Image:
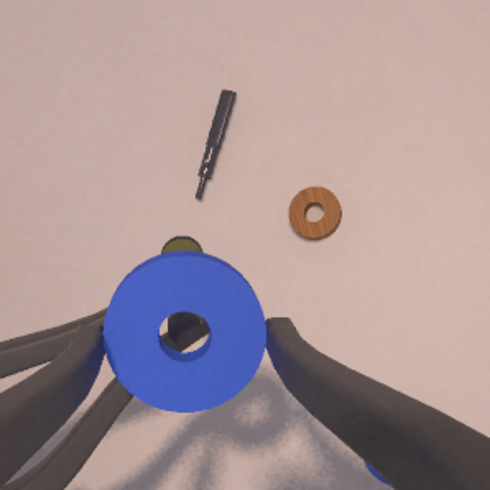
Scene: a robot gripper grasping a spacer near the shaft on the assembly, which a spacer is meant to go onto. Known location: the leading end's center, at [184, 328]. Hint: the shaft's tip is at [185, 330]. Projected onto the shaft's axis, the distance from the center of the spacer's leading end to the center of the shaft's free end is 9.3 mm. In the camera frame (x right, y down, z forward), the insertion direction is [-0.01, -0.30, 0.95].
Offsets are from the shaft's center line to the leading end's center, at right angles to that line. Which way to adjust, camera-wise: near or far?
Far.
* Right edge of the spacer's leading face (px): [262, 325]
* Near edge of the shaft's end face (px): [184, 317]
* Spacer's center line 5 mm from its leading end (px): [184, 333]
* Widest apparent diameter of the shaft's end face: 26 px
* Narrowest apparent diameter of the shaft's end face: 25 px
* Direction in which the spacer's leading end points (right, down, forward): [-0.01, -0.30, 0.95]
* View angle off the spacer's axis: 16 degrees
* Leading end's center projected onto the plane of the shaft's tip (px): [184, 318]
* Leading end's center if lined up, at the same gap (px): [185, 340]
